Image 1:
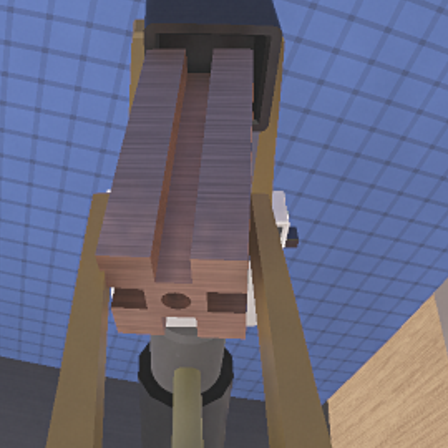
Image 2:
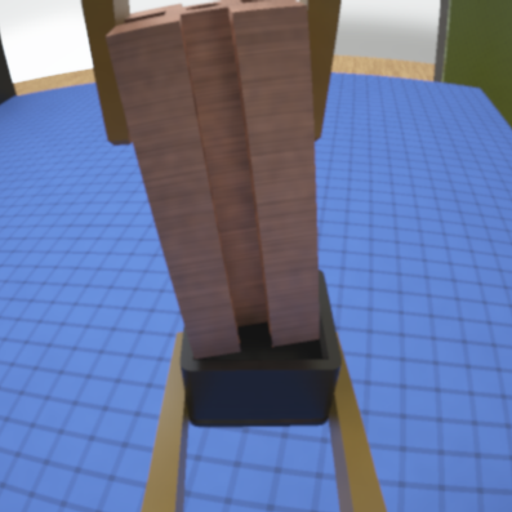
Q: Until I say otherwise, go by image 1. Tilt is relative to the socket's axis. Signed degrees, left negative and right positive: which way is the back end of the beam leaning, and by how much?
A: -7°
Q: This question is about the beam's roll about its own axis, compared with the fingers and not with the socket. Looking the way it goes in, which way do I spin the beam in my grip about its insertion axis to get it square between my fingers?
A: Clockwise
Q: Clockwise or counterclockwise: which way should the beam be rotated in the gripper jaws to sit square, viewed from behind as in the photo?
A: Clockwise
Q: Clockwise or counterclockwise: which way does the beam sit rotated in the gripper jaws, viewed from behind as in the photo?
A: Counterclockwise
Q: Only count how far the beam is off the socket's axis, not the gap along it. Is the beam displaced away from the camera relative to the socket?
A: Yes
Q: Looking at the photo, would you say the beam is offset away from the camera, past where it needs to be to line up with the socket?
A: Yes
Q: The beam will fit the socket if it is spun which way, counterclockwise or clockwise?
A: clockwise
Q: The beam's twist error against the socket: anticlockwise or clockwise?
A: The twist error is anticlockwise.
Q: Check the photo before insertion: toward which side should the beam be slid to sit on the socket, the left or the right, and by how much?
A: The right, 2.8 mm
